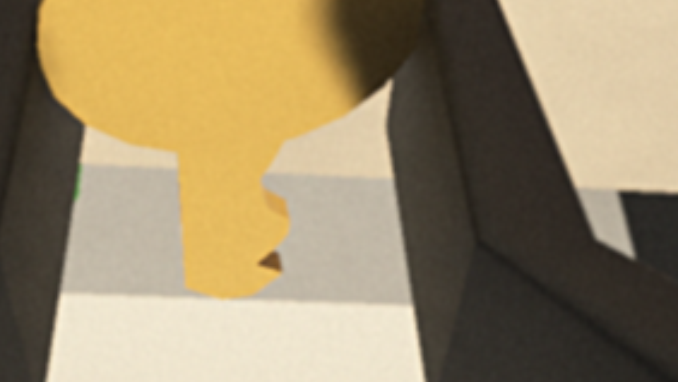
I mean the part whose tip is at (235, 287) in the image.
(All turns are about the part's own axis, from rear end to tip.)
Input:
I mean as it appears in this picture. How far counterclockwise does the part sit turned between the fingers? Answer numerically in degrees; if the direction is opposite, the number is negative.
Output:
9

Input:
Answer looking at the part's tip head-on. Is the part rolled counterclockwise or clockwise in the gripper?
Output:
clockwise
